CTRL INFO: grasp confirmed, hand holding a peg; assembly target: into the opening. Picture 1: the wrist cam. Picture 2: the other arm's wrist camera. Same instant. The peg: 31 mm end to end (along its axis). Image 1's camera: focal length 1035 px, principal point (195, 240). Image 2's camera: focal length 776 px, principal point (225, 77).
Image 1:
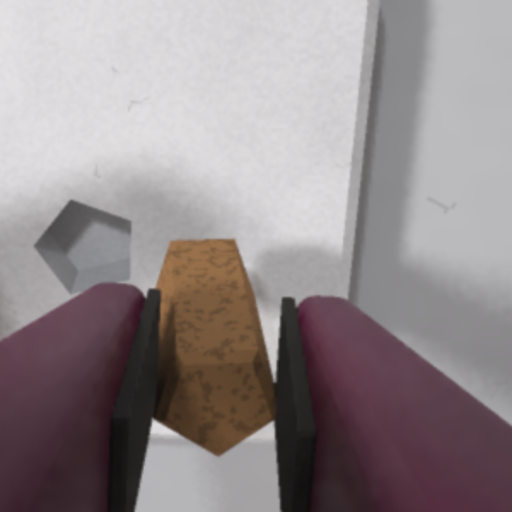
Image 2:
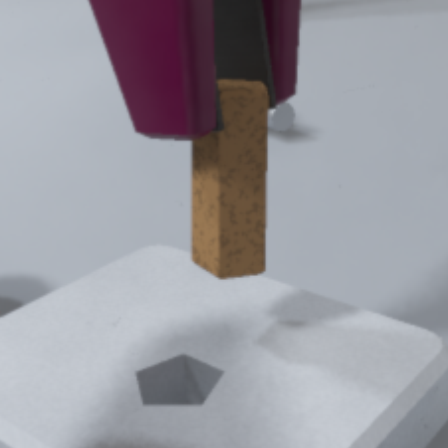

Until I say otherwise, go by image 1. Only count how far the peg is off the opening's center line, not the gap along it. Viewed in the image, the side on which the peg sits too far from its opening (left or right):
Right
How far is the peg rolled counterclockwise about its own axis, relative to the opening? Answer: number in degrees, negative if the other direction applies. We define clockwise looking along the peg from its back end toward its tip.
21.5
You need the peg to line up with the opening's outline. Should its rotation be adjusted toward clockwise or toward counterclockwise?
It should be adjusted toward clockwise.
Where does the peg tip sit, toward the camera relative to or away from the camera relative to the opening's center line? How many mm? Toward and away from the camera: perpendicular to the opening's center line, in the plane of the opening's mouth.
toward, 4 mm
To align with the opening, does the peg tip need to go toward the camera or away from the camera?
away
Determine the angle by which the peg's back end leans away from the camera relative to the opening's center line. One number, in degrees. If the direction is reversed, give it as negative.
0.7
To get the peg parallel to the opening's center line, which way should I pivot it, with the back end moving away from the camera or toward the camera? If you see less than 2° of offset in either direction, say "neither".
neither
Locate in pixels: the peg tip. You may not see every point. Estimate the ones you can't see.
(202, 276)
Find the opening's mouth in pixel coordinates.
(87, 248)
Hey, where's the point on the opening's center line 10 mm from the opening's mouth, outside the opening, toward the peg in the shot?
(78, 276)
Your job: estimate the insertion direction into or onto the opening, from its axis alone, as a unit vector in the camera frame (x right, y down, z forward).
[0.02, -0.36, 0.93]
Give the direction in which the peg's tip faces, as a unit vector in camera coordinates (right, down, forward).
[-0.04, -0.38, 0.93]
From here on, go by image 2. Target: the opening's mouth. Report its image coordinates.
(177, 380)
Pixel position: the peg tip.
(231, 266)
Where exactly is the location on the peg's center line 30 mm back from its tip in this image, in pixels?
(233, 90)
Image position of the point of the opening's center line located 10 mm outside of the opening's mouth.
(173, 321)
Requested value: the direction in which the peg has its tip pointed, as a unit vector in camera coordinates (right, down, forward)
[-0.01, 0.98, 0.17]
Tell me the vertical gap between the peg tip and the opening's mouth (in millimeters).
12 mm
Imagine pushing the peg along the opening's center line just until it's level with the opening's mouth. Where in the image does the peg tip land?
(234, 331)
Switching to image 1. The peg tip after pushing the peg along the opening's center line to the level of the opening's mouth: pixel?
(203, 242)
